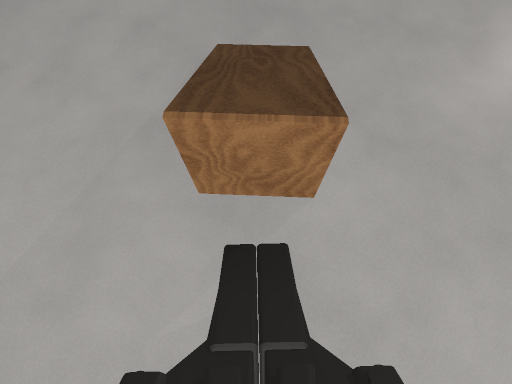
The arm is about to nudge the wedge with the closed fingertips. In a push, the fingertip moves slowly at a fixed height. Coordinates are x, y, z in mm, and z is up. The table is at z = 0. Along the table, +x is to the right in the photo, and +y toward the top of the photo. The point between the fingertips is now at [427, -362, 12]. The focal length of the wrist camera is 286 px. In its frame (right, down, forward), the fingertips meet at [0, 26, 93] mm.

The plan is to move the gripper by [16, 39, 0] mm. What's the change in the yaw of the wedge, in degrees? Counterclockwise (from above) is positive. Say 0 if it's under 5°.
12

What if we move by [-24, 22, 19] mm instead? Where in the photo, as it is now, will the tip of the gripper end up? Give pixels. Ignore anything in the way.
[174, 186]
